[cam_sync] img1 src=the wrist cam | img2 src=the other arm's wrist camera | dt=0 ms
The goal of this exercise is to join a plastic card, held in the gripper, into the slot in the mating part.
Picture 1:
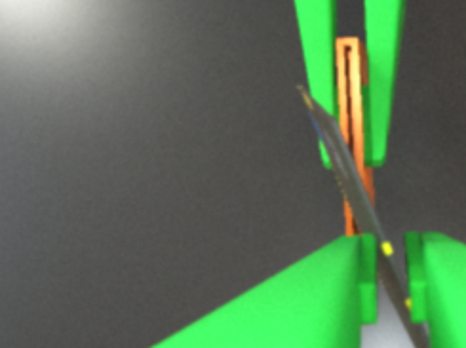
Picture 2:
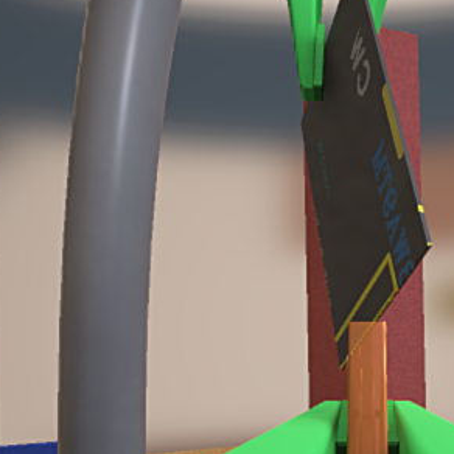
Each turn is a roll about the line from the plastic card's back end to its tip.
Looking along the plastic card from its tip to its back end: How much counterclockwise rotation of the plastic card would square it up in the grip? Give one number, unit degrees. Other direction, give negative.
20
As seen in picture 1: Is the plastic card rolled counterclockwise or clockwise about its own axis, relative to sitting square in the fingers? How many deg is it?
counterclockwise, 20°
